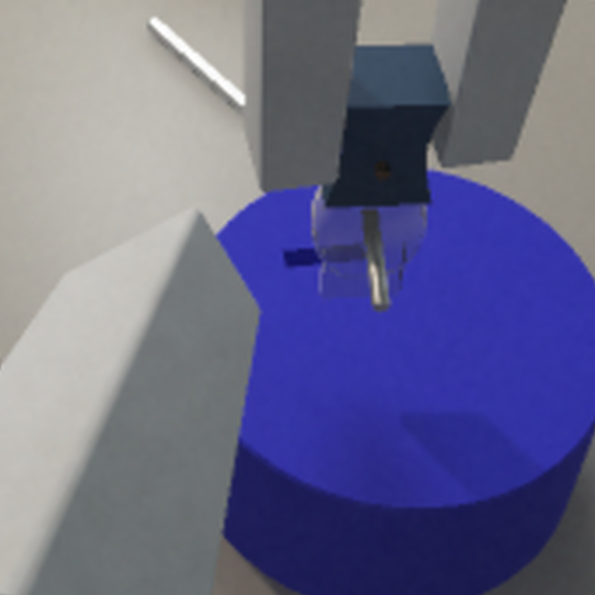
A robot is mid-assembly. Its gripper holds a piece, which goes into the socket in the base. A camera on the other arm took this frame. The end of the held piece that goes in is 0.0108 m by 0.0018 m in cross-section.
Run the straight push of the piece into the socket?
Not yet. Swing the piece's top 7° to the far side, pivoting on its bottom. Roll it 5° counterclockwise, as seen from its top. Move the piece 6 mm left and 16 mm to the far side. Then push it straight in.
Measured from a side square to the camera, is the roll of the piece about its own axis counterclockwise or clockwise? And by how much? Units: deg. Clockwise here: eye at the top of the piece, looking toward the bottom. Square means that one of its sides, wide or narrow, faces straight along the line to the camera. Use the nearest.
Counterclockwise, 12°
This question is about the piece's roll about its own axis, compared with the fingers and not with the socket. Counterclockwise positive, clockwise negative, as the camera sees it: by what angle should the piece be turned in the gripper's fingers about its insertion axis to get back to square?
9°
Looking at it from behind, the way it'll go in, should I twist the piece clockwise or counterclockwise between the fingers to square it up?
counterclockwise
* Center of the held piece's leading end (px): [359, 291]
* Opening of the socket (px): [324, 255]
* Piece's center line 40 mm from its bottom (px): [383, 103]
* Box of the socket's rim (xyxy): [282, 243, 366, 267]
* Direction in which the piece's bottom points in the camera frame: [-0.07, 0.62, 0.78]
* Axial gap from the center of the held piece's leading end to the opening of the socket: 12 mm
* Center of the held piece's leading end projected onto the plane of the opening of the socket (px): [351, 343]
